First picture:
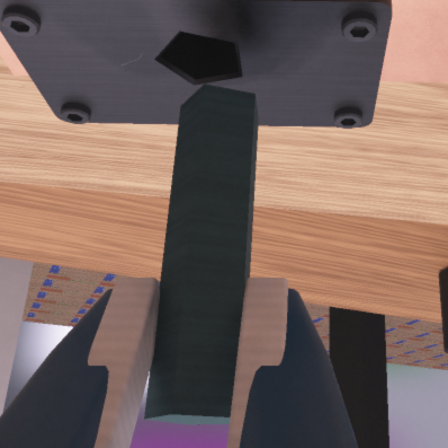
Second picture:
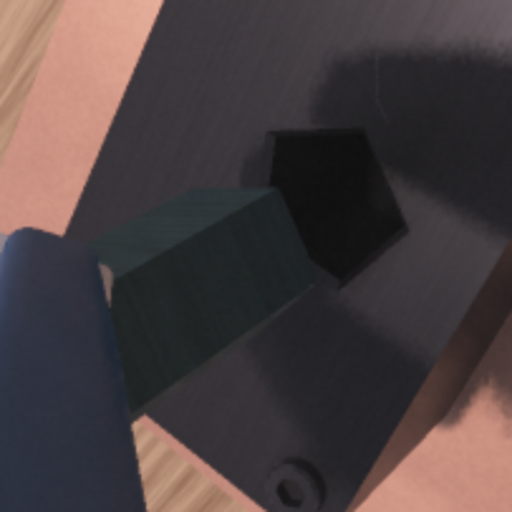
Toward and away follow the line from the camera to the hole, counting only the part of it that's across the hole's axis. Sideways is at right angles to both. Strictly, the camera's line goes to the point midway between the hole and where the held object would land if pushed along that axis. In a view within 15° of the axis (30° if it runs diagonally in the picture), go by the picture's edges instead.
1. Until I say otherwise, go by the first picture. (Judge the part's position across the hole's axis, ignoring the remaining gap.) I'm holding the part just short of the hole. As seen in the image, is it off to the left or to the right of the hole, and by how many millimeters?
To the right, 4.7 mm

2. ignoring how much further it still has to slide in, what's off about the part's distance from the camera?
it's too far
